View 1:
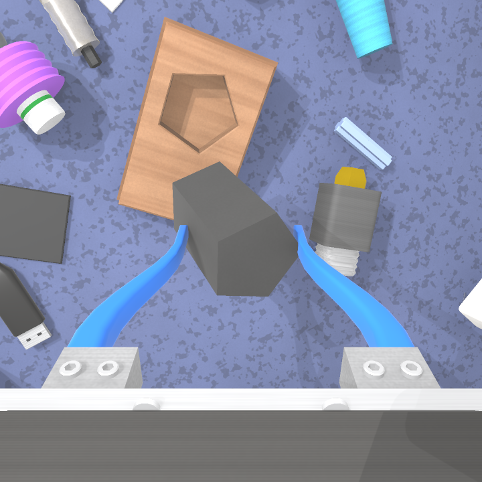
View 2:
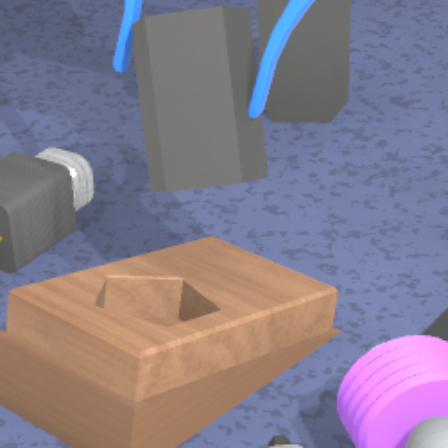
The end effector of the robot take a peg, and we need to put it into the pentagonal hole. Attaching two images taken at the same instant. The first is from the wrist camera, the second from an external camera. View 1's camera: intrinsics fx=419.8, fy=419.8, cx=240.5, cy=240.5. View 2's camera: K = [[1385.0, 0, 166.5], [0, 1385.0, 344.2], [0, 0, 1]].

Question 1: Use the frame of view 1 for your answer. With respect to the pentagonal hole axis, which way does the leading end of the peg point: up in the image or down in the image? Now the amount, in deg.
Up, 9 degrees

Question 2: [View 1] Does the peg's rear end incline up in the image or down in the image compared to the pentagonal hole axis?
Down

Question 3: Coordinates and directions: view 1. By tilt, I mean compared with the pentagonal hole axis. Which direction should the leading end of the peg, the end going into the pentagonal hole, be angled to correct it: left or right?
right

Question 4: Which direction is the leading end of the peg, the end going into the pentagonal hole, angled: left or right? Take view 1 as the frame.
left

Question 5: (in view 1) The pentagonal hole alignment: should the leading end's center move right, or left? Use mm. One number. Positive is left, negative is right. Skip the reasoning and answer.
1

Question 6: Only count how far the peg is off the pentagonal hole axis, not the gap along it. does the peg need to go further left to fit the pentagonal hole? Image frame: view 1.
yes

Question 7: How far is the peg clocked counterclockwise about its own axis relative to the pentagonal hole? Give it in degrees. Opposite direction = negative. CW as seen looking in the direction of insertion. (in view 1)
20

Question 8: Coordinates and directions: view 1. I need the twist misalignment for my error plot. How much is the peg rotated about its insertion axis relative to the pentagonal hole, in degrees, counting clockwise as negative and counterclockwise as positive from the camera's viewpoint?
20°

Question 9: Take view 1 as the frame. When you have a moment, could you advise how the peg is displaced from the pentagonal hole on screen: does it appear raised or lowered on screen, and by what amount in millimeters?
Lowered, 36 mm

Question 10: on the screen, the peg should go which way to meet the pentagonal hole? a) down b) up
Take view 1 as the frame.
b
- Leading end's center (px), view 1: (206, 201)
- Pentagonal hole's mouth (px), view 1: (199, 111)
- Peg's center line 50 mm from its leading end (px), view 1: (256, 259)
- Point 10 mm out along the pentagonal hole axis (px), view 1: (199, 114)
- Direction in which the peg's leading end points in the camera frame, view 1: [-0.42, -0.49, 0.76]
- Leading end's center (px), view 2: (208, 185)
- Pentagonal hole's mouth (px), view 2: (154, 297)
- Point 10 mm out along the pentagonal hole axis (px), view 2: (158, 265)
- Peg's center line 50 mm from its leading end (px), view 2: (188, 17)
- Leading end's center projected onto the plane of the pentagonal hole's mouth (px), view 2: (198, 260)
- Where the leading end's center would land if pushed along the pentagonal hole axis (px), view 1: (204, 186)
